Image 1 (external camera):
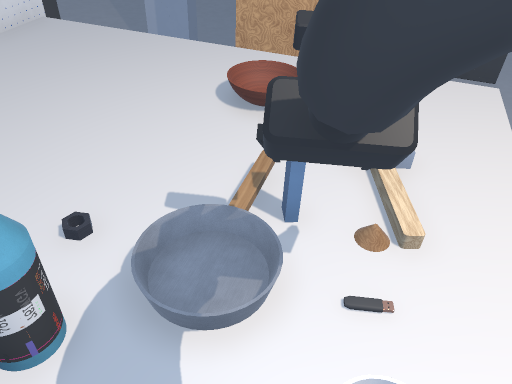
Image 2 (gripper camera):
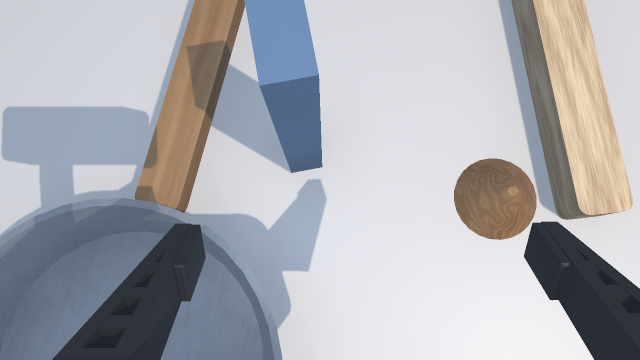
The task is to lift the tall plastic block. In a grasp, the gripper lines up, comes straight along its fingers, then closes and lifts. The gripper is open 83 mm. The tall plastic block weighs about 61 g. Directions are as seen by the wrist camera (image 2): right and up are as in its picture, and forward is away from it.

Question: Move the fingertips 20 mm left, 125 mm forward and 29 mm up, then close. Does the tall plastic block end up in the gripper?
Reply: Yes

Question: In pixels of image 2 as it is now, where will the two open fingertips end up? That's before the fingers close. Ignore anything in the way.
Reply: (226, 154) and (383, 153)

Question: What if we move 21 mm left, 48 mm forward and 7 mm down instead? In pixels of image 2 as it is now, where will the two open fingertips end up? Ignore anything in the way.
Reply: (179, 242) and (408, 241)

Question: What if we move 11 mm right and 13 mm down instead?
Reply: (245, 292) and (569, 291)

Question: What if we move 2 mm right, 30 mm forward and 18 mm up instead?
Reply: (233, 174) and (490, 172)

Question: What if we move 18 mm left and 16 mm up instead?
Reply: (133, 180) and (456, 177)

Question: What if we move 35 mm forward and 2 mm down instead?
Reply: (230, 233) and (479, 231)

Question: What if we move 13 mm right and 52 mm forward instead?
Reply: (275, 222) and (499, 220)

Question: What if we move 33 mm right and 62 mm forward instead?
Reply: (327, 219) and (539, 218)
